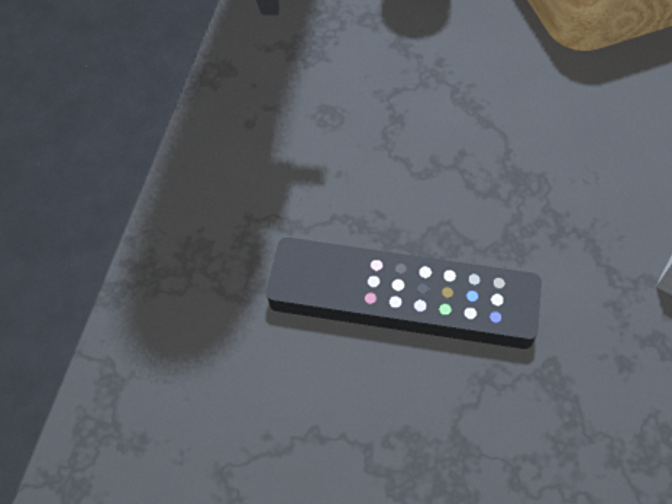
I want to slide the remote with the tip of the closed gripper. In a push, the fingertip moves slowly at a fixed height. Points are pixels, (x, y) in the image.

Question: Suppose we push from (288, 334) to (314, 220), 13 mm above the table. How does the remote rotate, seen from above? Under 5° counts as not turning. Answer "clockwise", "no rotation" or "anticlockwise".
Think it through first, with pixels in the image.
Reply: In the image, it goes mostly up.
The center of mass is at (403, 292).
The push's line passes left of the center of mass.
Pushing up, left of the center of mass, turns it clockwise.
Answer: clockwise
